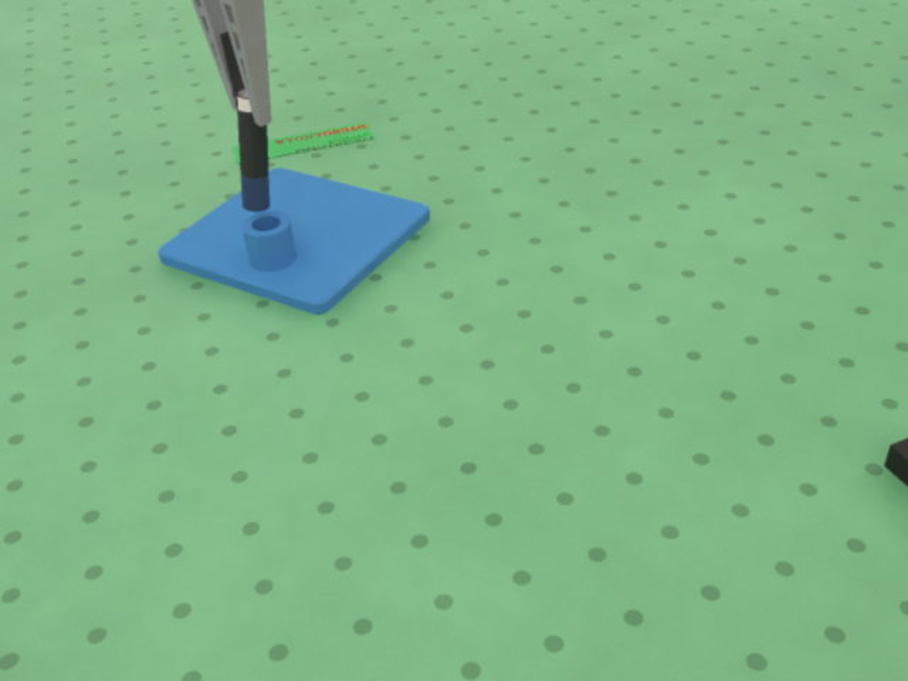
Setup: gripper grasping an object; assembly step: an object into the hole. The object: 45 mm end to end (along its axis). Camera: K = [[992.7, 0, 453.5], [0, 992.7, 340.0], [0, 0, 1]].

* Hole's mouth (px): [266, 223]
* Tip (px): [256, 206]
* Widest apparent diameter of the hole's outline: 30 px
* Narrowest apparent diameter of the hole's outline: 15 px
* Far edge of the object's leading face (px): [254, 200]
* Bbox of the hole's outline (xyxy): [251, 215, 280, 231]
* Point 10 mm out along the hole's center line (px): [261, 200]
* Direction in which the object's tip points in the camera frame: [-0.07, 0.84, 0.54]
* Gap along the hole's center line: 4.6 mm
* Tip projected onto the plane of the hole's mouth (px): [258, 216]
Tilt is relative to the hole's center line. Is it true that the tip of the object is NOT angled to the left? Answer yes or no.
no
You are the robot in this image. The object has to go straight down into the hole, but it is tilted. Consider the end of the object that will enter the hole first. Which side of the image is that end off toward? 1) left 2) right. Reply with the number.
1
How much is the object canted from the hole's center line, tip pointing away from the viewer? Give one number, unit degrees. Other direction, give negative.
-3
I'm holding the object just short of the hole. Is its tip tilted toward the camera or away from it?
Toward the camera.
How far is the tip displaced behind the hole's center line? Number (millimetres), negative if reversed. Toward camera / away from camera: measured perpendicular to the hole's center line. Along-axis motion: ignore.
6.0
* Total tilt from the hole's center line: 9°
